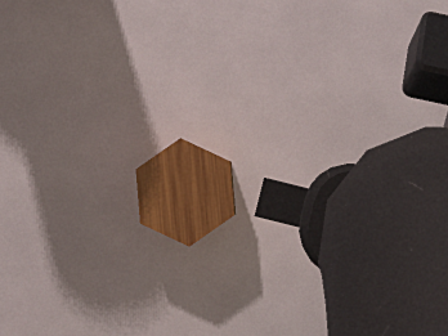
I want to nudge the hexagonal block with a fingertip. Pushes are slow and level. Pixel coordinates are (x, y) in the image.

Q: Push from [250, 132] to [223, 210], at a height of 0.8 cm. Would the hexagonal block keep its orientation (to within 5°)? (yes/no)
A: no
